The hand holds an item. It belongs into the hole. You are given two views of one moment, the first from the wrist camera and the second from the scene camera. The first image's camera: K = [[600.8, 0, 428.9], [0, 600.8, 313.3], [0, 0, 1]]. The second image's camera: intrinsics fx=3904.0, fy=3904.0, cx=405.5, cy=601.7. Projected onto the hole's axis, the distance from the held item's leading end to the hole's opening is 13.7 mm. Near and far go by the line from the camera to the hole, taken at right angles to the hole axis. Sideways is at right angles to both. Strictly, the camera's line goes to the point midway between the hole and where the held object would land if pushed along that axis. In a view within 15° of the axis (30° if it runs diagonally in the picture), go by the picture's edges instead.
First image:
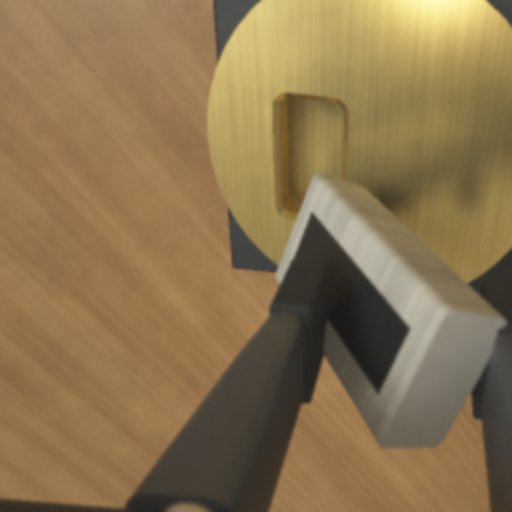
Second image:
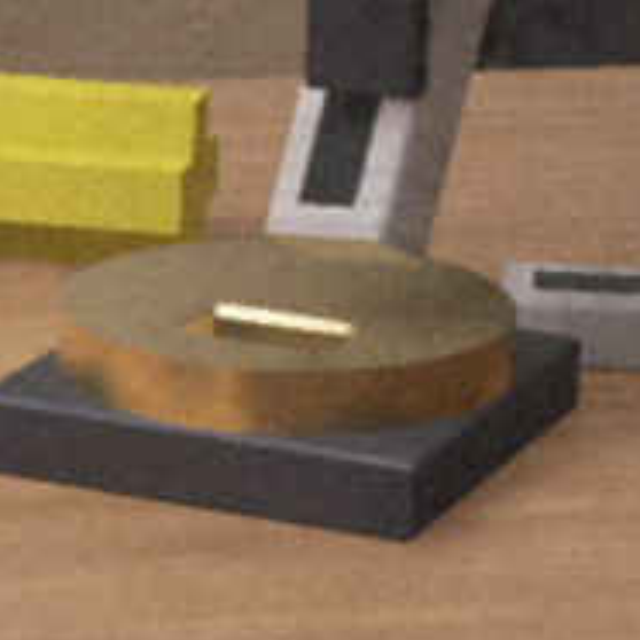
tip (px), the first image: (321,234)
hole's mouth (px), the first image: (310,161)
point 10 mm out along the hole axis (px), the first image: (301,176)
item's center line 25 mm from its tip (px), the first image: (368,292)
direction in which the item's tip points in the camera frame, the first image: [-0.48, -0.53, 0.70]
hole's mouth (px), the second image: (265,327)
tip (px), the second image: (343,248)
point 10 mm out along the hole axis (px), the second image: (266,268)
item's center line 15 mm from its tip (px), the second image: (366,160)
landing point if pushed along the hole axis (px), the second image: (341,329)
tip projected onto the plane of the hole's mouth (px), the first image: (330,210)

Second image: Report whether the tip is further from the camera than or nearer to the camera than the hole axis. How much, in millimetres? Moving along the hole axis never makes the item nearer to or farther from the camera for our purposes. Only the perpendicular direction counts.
0.0 mm

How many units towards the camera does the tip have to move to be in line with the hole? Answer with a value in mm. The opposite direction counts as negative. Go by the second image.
0.0

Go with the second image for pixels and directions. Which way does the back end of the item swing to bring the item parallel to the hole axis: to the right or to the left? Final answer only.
left

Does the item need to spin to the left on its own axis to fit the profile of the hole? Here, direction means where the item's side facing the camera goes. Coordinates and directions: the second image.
no

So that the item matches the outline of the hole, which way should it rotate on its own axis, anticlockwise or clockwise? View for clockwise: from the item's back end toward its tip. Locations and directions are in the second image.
anticlockwise

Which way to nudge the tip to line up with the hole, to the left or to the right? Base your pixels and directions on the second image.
left

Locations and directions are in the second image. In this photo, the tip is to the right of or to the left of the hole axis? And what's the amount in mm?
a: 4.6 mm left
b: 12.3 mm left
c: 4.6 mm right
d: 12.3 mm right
d

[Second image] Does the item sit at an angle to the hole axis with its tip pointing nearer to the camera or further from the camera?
nearer

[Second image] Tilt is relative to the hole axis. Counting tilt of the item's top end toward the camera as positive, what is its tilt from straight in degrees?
-27°

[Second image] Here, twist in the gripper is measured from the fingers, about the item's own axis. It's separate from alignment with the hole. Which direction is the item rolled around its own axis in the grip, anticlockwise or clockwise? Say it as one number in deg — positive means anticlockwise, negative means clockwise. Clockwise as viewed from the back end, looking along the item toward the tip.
-21
